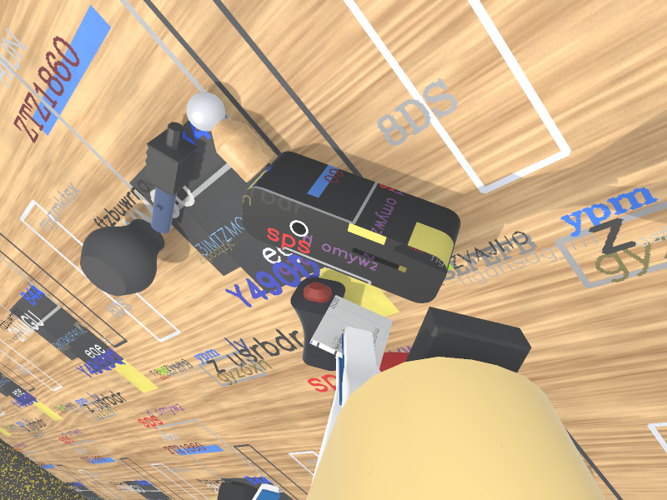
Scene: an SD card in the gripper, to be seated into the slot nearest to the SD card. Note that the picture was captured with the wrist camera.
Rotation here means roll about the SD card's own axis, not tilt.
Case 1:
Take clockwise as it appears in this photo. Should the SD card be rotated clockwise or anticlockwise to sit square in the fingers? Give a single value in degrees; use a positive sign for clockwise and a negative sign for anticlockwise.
-4
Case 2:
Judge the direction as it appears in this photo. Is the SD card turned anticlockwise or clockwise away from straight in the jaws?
clockwise
